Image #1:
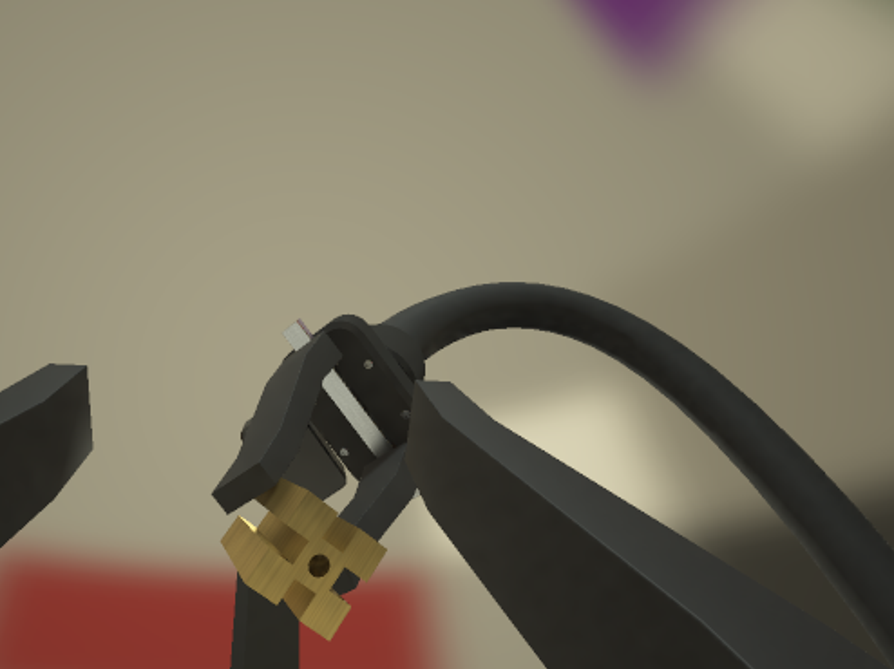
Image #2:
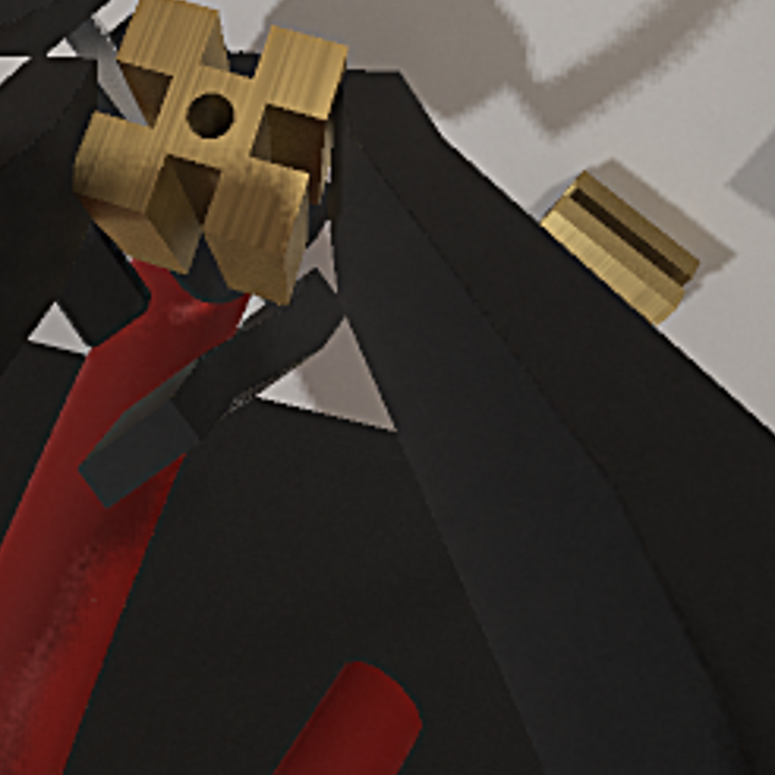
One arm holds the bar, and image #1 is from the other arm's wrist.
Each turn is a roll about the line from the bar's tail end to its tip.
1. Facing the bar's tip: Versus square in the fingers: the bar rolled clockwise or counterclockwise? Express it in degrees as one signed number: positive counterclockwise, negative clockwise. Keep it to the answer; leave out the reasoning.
15
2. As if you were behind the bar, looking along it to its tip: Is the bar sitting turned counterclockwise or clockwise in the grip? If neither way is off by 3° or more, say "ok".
Clockwise
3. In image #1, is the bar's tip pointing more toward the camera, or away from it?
Toward
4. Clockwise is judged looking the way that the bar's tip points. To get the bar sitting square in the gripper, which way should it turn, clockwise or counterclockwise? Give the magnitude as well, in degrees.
Counterclockwise, 15°
